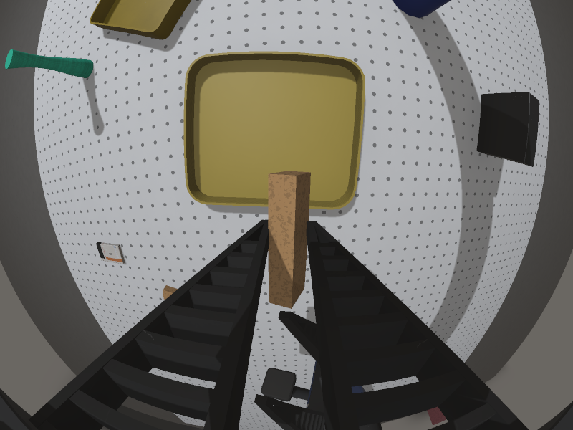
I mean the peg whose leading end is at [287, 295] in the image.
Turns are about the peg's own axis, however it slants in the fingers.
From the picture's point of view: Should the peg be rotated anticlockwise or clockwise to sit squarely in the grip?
anticlockwise

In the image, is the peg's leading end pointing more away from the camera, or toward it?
away
